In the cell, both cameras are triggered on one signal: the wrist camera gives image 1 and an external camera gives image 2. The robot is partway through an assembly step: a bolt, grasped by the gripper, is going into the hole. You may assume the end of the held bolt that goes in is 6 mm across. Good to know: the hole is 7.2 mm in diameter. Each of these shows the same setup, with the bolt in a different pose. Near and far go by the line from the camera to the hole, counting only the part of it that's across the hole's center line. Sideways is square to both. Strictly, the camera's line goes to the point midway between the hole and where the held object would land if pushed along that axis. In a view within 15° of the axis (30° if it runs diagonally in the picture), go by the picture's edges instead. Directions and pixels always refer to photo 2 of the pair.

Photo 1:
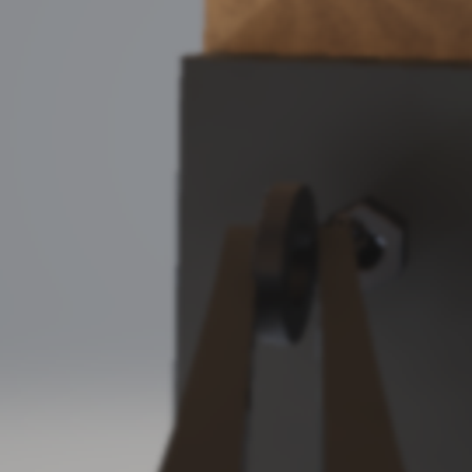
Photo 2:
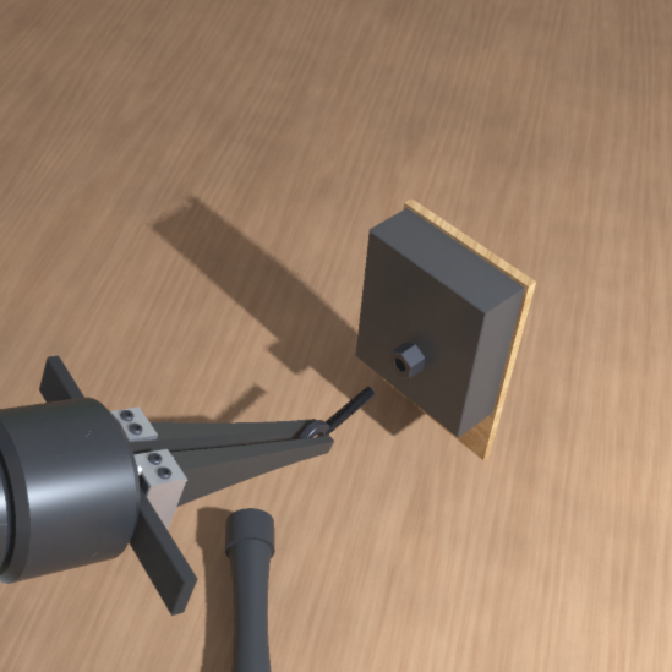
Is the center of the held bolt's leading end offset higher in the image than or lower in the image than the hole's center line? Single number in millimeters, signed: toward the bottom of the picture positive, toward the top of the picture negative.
2.6
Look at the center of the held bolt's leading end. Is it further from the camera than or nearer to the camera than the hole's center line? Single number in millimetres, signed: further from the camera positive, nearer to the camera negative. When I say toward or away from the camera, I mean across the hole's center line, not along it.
5.0
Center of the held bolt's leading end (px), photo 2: [371, 390]
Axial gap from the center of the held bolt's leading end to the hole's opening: 17.9 mm

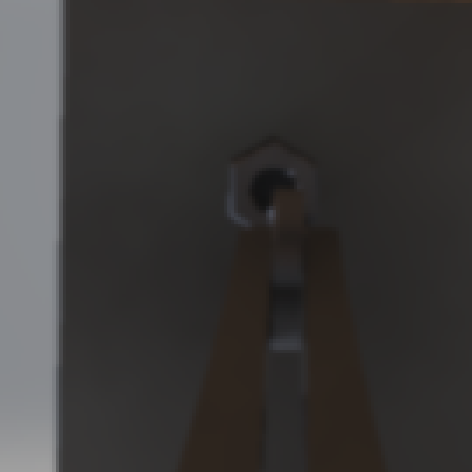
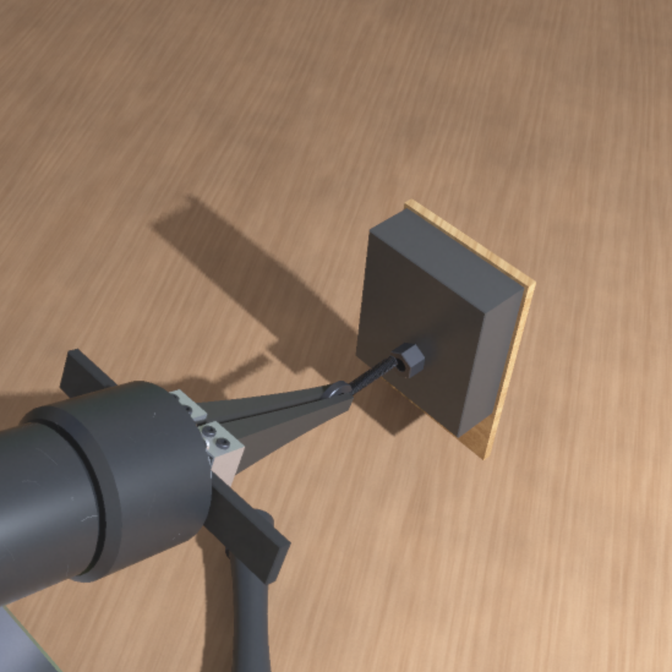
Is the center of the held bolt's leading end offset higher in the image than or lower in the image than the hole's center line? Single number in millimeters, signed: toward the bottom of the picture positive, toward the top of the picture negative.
-3.5
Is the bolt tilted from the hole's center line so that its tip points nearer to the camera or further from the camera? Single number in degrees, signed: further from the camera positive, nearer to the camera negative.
3
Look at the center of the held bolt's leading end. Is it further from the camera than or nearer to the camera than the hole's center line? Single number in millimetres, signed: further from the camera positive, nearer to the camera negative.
-1.5
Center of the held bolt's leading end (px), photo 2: [392, 360]
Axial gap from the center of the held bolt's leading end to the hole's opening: 2.8 mm

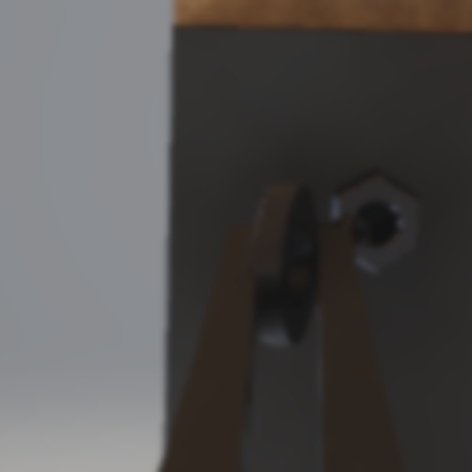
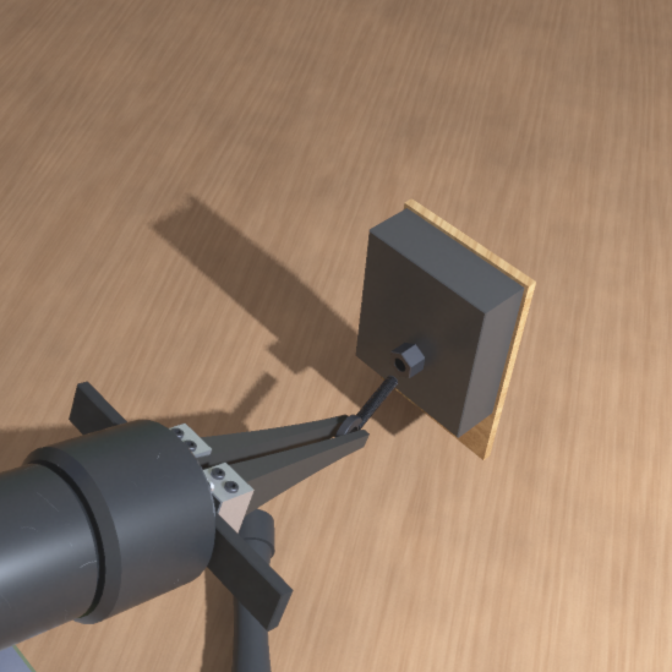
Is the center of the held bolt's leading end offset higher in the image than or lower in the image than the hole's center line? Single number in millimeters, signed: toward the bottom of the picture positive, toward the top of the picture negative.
3.9
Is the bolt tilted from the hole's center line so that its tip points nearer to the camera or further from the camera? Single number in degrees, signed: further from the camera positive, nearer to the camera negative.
4
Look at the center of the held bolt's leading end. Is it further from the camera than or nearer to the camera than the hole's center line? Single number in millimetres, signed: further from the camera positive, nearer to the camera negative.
-2.3
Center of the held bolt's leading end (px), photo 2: [392, 379]
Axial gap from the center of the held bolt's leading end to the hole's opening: 9.3 mm

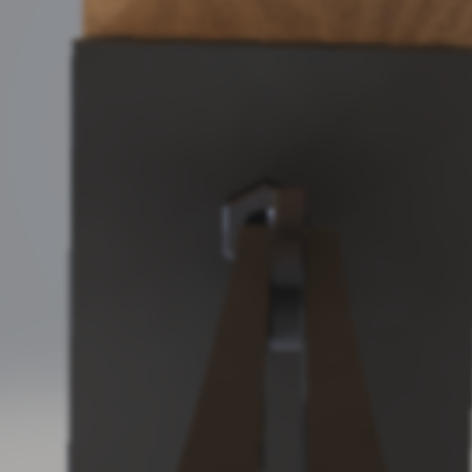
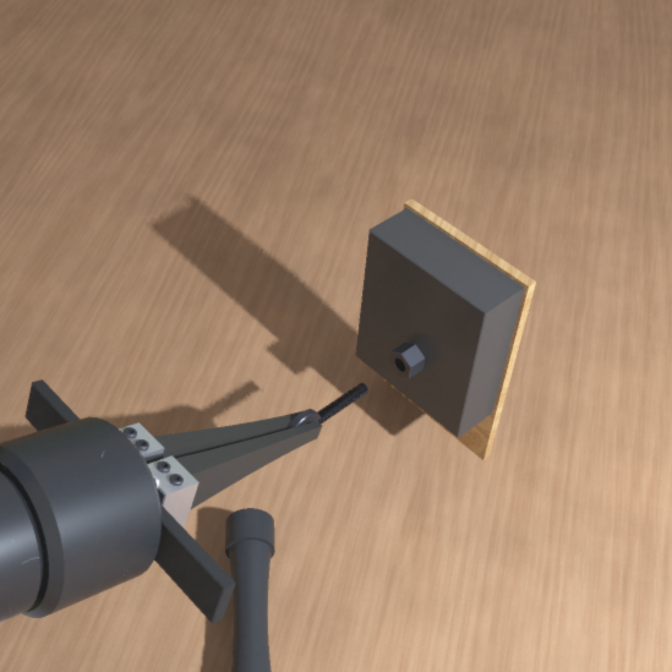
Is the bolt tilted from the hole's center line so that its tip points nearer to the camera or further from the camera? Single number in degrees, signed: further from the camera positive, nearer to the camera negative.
0
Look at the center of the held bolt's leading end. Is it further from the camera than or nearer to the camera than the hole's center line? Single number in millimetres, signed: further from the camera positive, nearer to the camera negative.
7.2
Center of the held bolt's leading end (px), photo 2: [364, 387]
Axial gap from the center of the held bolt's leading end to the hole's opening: 18.5 mm
